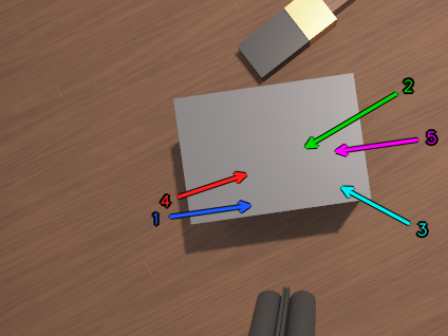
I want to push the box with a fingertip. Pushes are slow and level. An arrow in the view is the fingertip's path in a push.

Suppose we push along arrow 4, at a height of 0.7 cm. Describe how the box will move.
It slides along with almost no turn.
